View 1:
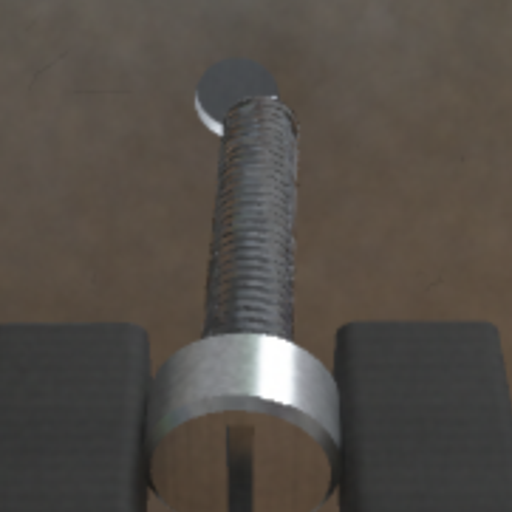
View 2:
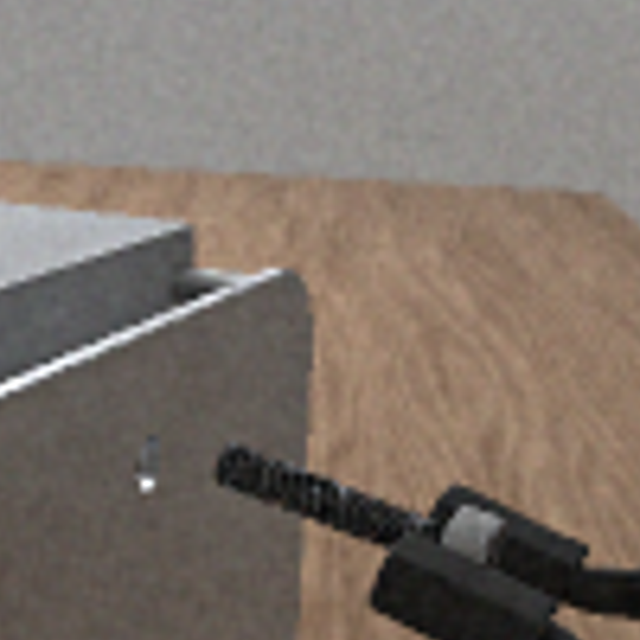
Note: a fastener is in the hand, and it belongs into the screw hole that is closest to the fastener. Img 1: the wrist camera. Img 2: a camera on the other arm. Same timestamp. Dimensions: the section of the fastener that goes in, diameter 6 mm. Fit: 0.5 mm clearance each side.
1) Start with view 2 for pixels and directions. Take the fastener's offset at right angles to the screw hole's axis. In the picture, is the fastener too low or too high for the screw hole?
It's too high in the picture.
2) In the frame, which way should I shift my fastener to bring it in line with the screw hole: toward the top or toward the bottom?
bottom
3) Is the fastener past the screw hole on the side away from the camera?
Yes
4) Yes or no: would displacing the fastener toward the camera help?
Yes
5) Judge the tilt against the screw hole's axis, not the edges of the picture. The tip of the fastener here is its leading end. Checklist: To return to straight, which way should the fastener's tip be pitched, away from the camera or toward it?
The tip should be pitched 2° away from the camera.
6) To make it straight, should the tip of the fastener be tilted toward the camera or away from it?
The tip should be tilted 2° away from the camera.
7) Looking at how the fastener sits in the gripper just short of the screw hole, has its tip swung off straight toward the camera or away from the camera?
Its tip has swung 2° toward the camera.
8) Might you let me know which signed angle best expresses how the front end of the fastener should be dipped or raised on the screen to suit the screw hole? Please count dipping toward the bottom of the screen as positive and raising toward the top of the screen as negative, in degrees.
+12°
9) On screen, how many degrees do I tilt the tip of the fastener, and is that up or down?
12°, down
